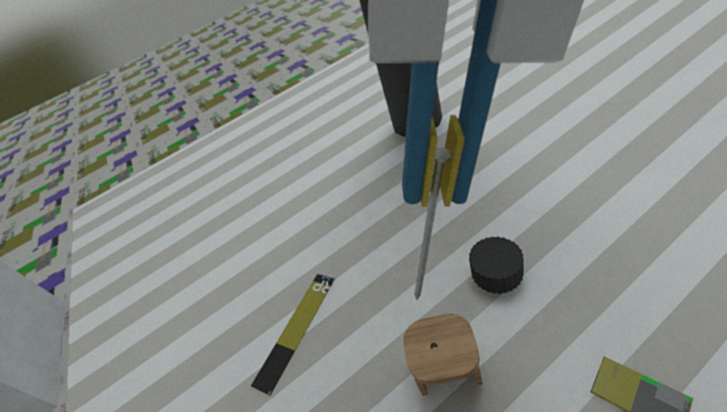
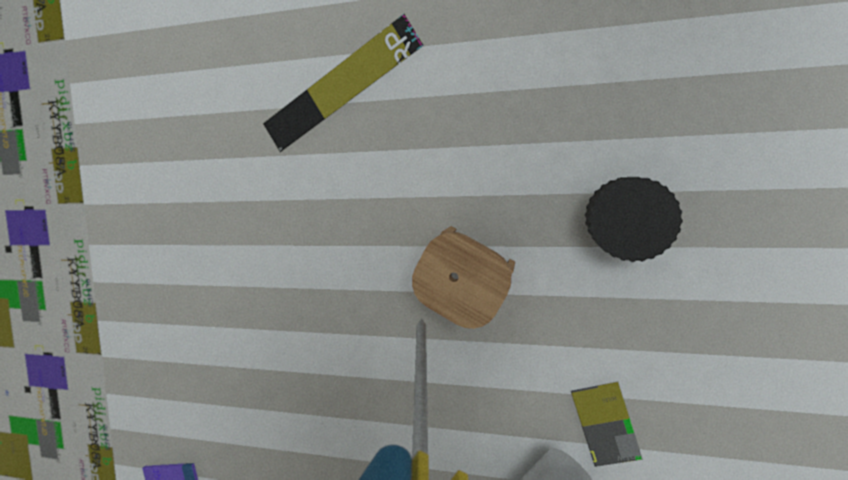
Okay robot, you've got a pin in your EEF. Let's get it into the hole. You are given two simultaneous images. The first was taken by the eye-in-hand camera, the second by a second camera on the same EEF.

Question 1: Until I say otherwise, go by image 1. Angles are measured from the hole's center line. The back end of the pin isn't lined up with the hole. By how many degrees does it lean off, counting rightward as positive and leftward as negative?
+16°
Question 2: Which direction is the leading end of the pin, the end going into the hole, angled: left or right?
left
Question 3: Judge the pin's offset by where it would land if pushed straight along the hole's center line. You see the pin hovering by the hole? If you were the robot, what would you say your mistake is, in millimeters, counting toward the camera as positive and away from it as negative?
+1.7 mm
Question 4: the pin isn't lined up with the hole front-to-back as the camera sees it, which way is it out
forward, toward the camera
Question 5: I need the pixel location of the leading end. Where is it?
(416, 300)
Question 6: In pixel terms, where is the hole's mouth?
(433, 346)
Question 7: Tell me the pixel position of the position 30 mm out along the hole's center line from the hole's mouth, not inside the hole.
(423, 317)
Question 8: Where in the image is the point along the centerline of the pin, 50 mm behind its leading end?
(430, 217)
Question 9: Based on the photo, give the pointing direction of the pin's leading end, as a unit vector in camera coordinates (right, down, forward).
[0.00, 0.74, 0.67]
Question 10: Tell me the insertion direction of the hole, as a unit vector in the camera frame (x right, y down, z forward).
[0.27, 0.71, 0.65]
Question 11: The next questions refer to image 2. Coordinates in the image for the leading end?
(421, 319)
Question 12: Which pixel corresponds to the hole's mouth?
(453, 277)
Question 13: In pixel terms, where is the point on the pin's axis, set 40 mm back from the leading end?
(420, 411)
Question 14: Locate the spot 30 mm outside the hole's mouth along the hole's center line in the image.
(437, 297)
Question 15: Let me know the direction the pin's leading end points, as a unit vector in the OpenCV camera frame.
[-0.01, -0.25, 0.97]
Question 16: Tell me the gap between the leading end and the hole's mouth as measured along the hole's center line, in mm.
48.0 mm
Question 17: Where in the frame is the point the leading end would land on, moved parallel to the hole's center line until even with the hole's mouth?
(451, 280)
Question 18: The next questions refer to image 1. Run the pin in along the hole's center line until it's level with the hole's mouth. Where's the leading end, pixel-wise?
(434, 349)
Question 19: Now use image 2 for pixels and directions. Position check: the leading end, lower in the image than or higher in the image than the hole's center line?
Lower
